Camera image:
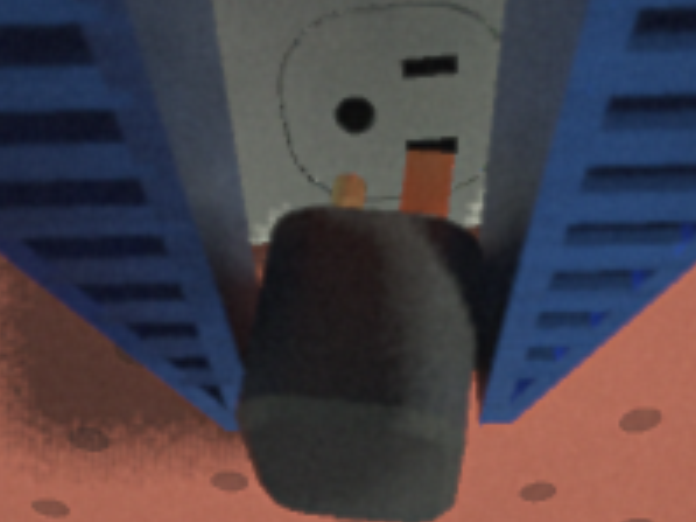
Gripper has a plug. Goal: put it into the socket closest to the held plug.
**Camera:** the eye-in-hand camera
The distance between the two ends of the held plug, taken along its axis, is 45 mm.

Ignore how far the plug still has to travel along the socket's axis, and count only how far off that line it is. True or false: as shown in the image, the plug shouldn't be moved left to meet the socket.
True

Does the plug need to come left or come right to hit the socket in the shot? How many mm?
Right, 0.9 mm

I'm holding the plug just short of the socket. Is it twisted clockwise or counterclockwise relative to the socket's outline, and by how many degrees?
Clockwise, 4 degrees.

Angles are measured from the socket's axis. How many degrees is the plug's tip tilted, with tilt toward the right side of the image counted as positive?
8°

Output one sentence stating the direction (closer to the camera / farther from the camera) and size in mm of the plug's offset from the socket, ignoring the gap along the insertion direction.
The plug is 1.9 mm farther from the camera.

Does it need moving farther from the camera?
No.

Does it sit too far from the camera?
Yes.

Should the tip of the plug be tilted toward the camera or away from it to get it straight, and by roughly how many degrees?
Away from the camera, 10°

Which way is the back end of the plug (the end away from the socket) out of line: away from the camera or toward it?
Away from the camera

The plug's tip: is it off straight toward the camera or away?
Toward, by 10°.
